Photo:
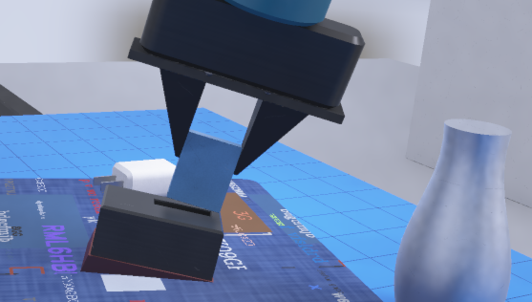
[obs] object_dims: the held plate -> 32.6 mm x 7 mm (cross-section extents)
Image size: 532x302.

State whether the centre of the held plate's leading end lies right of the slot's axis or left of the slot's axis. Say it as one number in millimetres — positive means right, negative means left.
5.2
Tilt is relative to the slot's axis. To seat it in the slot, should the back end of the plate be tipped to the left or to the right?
left
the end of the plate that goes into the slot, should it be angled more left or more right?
right
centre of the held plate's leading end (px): x=193, y=203
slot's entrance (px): x=182, y=207
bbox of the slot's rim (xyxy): [154, 199, 211, 216]
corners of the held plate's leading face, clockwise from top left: x=166, y=193, x=219, y=209, x=219, y=213, x=166, y=197
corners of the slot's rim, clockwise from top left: x=155, y=199, x=210, y=211, x=211, y=216, x=154, y=203
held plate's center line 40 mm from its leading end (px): x=214, y=141
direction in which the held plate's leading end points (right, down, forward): [-0.29, 0.92, 0.24]
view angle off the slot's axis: 70.9 degrees
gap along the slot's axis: 3.7 mm
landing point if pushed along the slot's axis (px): x=191, y=209
